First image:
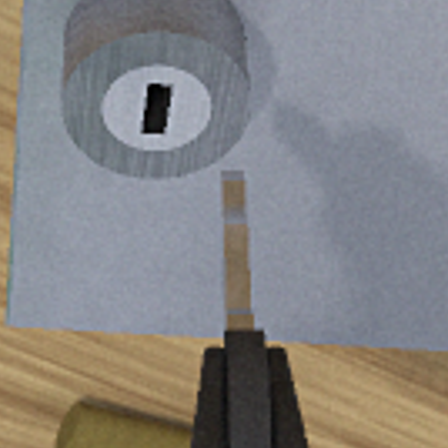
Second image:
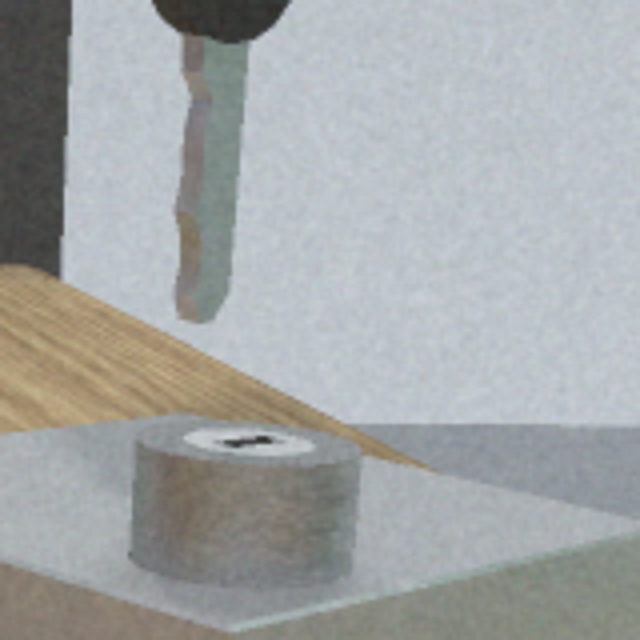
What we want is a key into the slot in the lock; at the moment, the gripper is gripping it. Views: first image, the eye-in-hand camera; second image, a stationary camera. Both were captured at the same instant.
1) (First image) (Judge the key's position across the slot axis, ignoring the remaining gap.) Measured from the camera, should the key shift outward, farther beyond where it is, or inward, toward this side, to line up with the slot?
Inward

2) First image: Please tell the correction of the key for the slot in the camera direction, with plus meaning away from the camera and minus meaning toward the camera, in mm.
-2 mm

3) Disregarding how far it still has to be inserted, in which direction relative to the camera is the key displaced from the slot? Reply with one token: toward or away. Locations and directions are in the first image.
away

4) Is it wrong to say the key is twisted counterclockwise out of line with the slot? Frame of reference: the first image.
No

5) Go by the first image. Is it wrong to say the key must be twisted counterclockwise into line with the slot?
Yes

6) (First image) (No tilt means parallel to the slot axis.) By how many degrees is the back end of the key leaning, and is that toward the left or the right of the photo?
2°, toward the left.

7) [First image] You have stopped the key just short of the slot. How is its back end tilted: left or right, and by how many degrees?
Left, 2°

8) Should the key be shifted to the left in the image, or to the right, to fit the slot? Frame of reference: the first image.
It should be shifted to the left.
